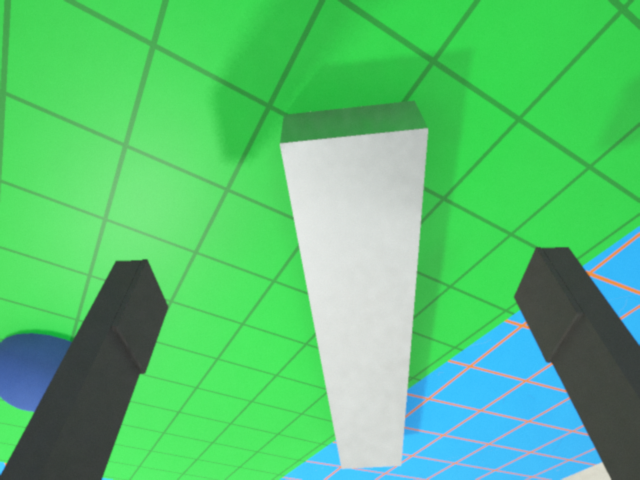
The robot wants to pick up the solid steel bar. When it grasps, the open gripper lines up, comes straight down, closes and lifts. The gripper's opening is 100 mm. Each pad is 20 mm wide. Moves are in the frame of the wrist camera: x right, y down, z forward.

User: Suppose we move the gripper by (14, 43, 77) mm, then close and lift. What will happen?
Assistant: It's held firmly, and lifts cleanly.

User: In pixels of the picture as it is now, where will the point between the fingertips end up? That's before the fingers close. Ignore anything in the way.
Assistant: (361, 354)

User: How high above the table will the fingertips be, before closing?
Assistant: 8 mm
